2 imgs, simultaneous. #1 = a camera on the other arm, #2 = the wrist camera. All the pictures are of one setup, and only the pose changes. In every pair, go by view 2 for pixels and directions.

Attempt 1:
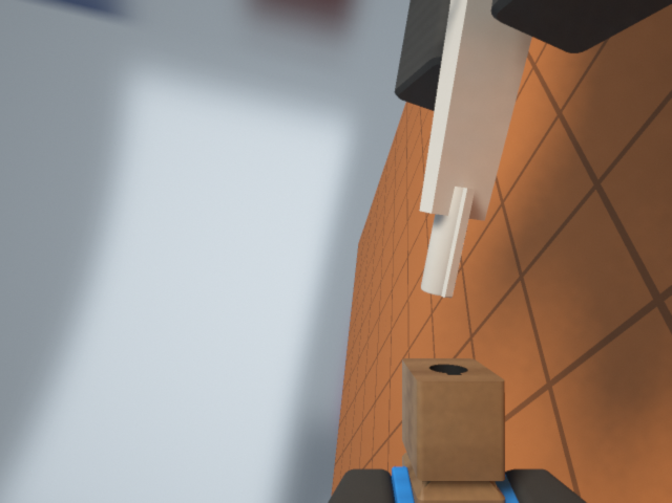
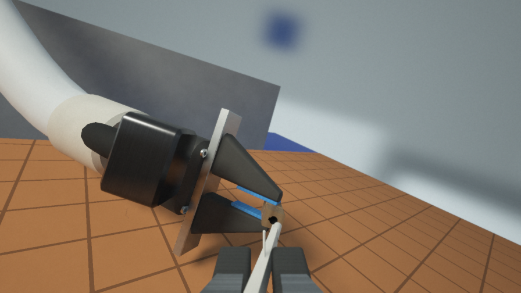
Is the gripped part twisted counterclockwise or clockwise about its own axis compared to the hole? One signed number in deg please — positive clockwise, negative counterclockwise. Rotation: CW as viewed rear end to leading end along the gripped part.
-19
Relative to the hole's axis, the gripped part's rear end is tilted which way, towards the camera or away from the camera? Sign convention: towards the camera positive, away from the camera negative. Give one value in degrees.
-2
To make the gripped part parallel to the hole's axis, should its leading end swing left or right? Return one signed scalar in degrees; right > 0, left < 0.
-14
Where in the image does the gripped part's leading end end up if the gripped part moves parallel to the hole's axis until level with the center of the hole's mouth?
(276, 219)

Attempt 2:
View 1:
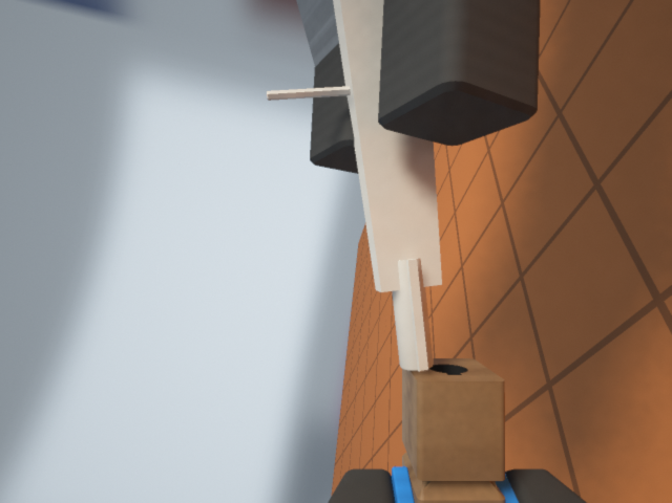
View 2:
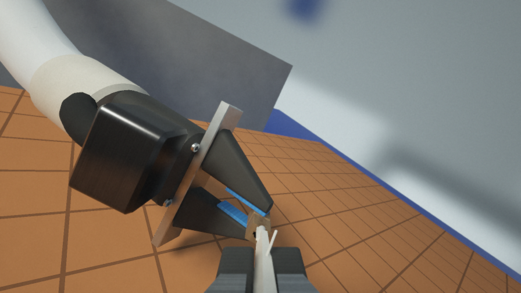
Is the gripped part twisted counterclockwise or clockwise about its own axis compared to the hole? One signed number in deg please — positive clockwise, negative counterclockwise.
-8
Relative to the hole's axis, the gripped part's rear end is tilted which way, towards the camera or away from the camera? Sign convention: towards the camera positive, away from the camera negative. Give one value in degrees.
7
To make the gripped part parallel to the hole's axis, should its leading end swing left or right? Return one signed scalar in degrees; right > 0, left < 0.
1
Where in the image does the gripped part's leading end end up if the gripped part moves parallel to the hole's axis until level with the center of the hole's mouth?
(261, 228)

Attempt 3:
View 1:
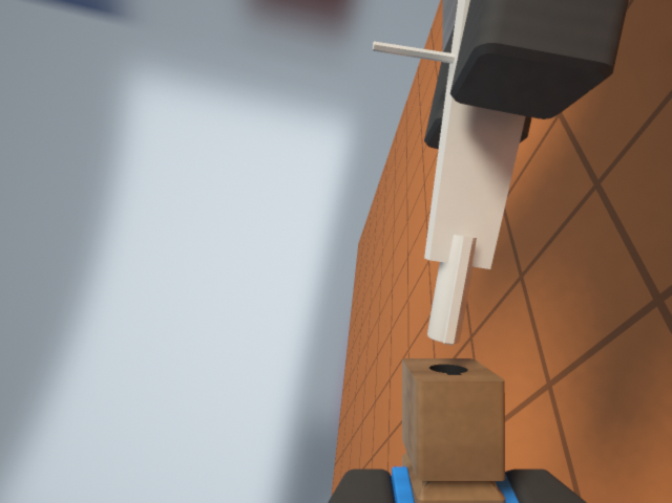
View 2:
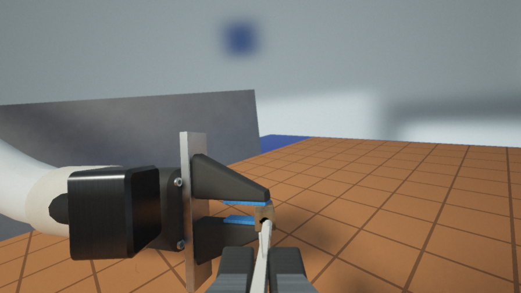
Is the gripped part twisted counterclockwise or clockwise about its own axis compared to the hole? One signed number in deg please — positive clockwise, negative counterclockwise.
0
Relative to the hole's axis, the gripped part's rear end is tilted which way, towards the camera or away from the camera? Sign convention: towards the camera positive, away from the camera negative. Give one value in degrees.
-8
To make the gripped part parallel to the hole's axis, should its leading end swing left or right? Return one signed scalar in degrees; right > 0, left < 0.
-6
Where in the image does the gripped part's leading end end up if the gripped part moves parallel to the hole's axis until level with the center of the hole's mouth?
(267, 221)

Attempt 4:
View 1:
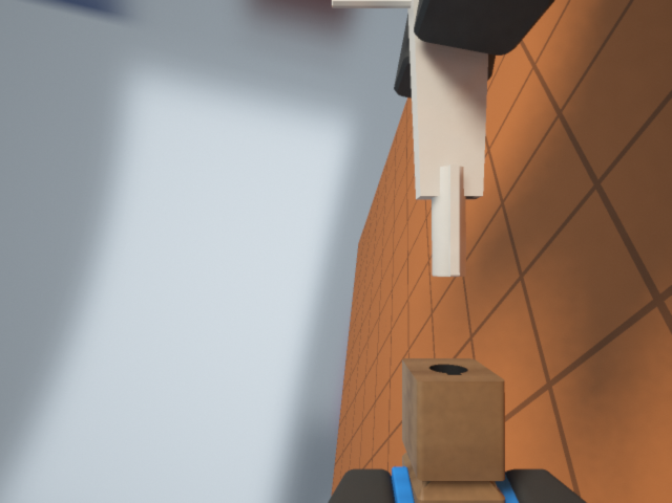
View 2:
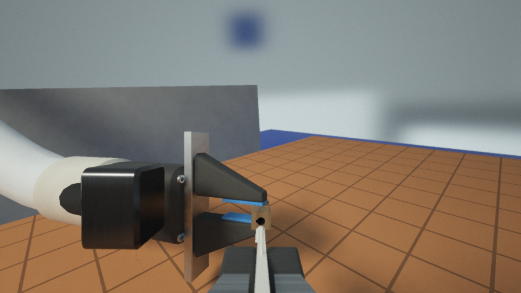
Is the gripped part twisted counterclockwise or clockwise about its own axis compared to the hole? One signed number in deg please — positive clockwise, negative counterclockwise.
0
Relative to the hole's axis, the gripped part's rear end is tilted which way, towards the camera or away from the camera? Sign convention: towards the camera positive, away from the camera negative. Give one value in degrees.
0
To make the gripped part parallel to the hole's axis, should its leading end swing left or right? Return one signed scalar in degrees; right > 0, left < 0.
0
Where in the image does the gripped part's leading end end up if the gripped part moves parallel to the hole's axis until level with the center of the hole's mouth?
(261, 221)
